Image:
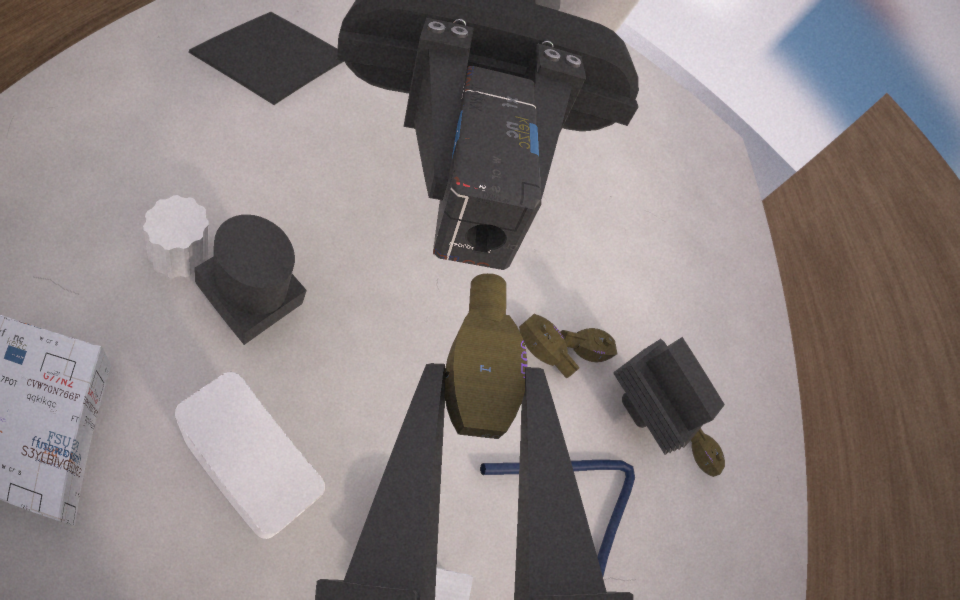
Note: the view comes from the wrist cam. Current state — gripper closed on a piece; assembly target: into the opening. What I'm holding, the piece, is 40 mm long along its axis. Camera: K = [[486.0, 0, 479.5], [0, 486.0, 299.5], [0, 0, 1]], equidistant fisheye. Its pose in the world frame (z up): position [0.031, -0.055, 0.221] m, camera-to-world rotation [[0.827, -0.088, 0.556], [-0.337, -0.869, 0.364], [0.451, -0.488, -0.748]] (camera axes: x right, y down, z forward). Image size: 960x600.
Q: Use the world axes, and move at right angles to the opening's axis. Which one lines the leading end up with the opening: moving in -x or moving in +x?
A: -x

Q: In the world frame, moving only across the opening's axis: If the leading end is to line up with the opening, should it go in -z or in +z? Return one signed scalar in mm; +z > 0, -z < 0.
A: +1

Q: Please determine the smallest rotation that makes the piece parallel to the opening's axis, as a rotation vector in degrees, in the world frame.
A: [0, 0, 0]

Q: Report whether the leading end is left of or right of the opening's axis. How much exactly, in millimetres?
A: right, 1 mm

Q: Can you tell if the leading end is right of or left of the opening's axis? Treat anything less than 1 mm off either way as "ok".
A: right

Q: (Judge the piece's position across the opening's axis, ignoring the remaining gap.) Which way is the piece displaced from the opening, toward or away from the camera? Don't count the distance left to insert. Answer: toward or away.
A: away

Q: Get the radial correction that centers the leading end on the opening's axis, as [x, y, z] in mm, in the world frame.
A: [-1.8, 0.8, 1.2]

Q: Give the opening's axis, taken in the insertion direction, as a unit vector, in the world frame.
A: [0.41, 0.91, 0.04]

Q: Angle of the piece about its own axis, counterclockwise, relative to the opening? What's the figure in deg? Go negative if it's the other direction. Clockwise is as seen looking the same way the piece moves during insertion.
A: -1
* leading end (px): [488, 283]
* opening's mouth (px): [485, 237]
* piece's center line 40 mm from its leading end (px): [481, 432]
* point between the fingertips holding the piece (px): [484, 371]
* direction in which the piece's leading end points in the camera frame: [0.05, -0.85, 0.53]

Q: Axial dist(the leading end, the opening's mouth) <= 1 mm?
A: no
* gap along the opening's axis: 14 mm
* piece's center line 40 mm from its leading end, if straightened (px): [481, 432]
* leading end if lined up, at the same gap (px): [483, 278]
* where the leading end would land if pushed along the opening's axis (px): [490, 242]
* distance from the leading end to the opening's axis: 2 mm
